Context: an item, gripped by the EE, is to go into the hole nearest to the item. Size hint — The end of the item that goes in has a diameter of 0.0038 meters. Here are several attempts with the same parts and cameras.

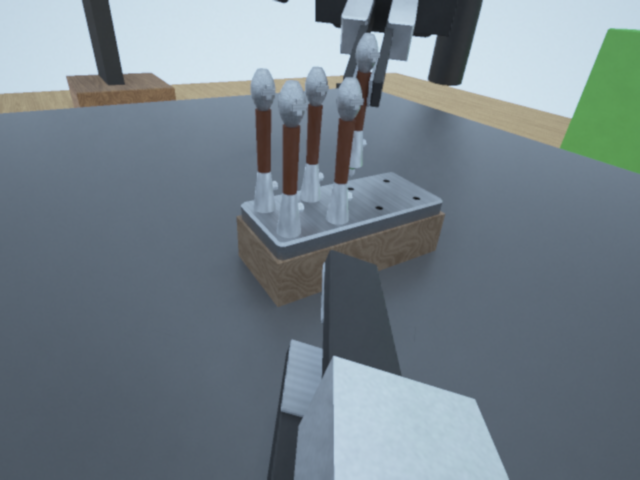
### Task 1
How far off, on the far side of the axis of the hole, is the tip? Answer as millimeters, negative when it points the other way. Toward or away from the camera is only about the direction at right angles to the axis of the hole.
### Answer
3.9

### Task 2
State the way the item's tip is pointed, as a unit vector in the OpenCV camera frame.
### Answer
[-0.07, 0.81, 0.58]

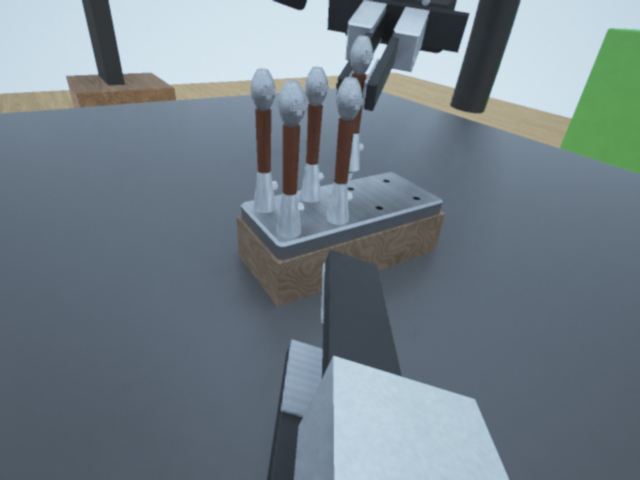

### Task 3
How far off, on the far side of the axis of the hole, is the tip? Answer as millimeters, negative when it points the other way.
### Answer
0.3

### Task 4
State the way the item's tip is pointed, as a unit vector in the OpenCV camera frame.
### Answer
[-0.06, 0.84, 0.53]

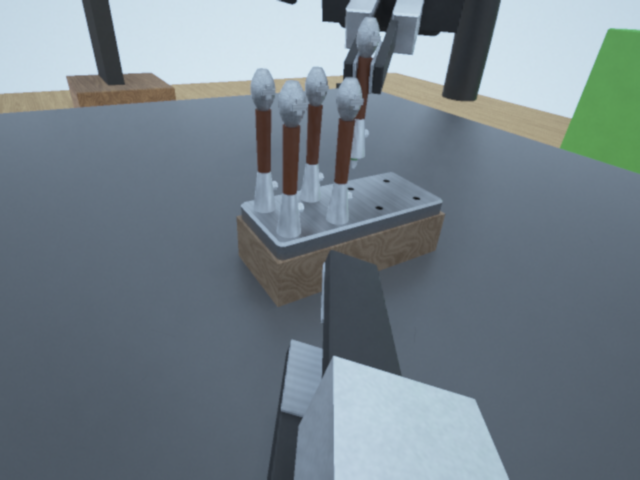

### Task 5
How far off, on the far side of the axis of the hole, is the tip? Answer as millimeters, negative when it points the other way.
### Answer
-0.1

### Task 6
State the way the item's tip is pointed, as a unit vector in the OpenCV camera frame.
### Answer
[-0.06, 0.84, 0.53]

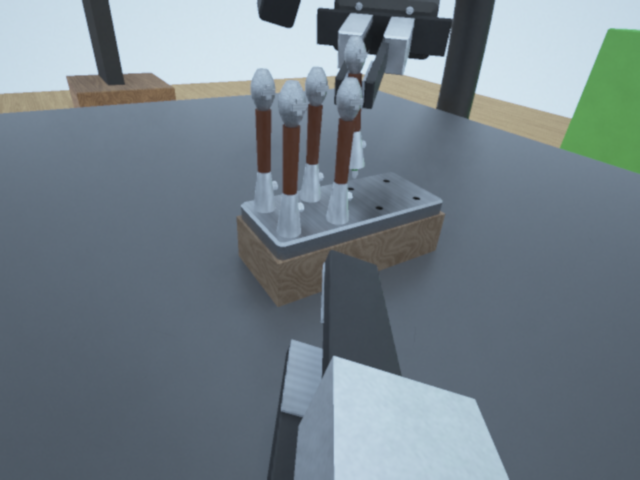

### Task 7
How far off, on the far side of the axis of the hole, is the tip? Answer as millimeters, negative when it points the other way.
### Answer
5.3

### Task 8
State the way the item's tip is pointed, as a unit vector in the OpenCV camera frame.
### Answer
[0.04, 0.85, 0.52]

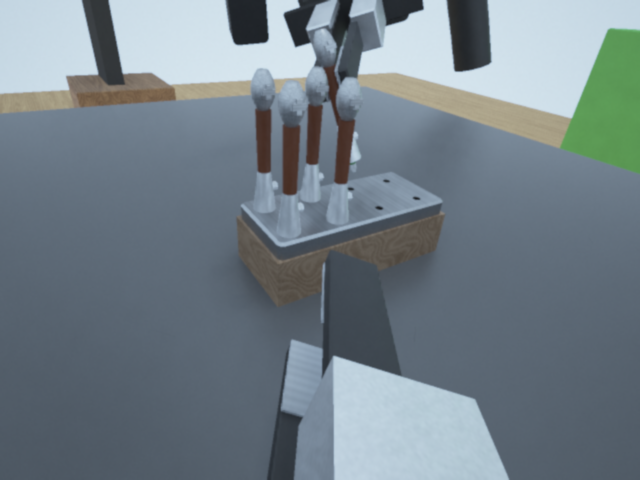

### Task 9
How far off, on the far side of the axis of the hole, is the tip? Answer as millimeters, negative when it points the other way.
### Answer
0.8

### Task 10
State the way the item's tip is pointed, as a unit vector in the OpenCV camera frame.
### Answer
[0.26, 0.84, 0.48]

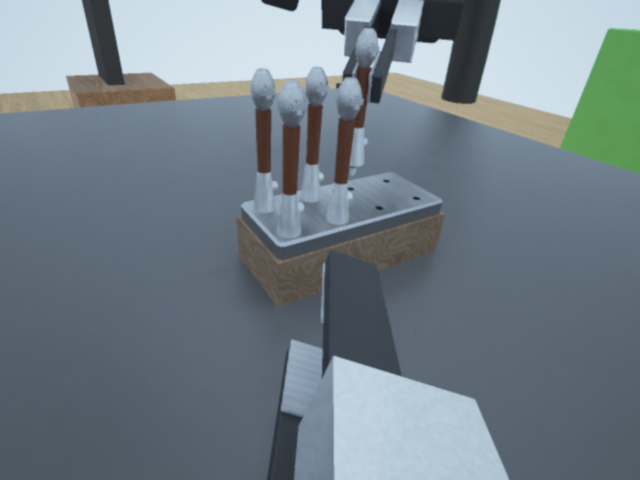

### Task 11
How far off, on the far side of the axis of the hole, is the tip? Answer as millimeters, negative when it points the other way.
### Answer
-0.1

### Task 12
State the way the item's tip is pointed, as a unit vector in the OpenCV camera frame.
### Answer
[-0.06, 0.84, 0.53]

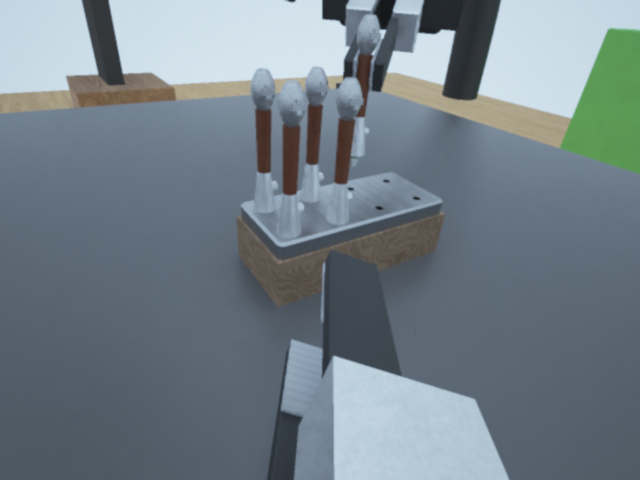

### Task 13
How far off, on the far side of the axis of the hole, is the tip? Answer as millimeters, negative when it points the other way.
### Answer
0.0

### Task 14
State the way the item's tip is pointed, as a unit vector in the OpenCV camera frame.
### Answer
[-0.06, 0.84, 0.53]

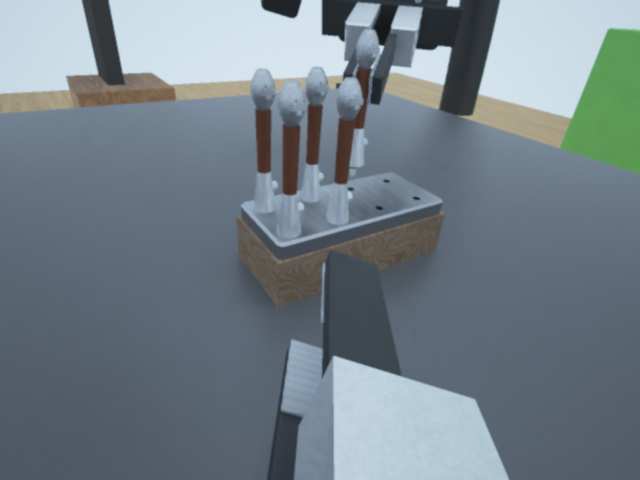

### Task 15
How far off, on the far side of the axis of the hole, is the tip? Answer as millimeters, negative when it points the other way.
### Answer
0.0

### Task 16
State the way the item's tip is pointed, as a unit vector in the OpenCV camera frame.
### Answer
[-0.07, 0.84, 0.53]
